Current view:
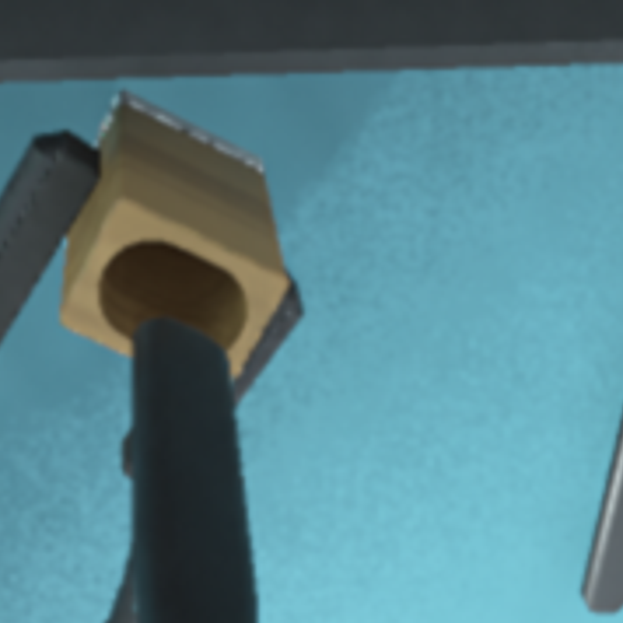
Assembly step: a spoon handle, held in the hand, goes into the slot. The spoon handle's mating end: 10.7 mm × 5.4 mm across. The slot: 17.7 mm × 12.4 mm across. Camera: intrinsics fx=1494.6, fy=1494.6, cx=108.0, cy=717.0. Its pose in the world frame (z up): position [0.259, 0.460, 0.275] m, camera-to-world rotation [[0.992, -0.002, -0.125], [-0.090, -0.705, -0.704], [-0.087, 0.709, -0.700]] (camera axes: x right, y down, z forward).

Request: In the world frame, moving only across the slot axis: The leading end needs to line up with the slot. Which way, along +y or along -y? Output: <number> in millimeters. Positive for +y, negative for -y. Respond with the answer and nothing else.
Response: -2.7
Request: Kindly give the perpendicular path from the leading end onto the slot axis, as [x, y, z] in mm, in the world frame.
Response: [-0.5, -2.7, 0.4]
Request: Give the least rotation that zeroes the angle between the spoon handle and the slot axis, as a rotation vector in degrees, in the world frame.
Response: [0, 0, 0]
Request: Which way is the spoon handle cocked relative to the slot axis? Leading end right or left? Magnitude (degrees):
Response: 0°
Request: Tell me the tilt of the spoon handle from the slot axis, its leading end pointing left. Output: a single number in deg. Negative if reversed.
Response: 0
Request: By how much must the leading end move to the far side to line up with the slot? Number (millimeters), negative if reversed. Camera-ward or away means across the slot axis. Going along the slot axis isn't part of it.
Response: 2.8
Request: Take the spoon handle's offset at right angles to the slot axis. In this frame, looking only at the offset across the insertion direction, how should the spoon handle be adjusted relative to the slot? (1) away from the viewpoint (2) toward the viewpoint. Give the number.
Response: 1
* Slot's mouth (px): [172, 302]
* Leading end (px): [179, 338]
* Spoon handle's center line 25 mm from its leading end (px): [186, 452]
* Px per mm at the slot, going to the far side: 8.4
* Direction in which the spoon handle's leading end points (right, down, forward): [0.01, -0.62, 0.79]
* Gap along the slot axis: 15.9 mm
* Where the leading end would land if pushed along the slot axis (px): [175, 279]
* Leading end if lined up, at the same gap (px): [176, 363]
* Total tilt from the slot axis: 0°
